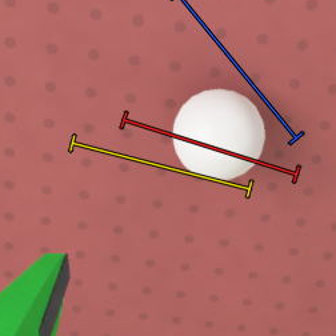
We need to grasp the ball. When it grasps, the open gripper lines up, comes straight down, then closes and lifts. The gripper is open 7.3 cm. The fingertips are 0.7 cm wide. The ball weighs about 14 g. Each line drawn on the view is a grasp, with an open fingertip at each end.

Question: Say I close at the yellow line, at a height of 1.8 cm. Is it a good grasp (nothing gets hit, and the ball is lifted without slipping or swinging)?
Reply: No
